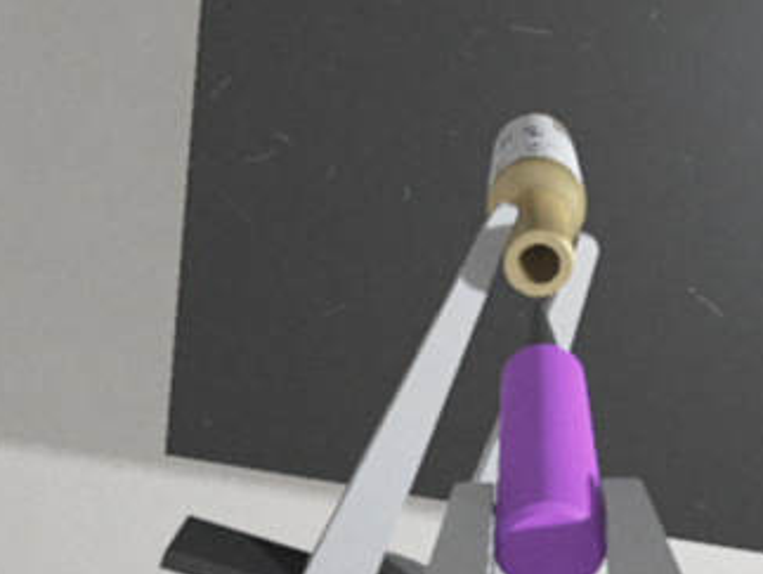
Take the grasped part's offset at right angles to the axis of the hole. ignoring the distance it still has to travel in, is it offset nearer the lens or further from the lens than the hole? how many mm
further from the lens, 4.7 mm
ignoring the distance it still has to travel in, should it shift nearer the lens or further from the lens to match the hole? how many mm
nearer the lens, 4.7 mm
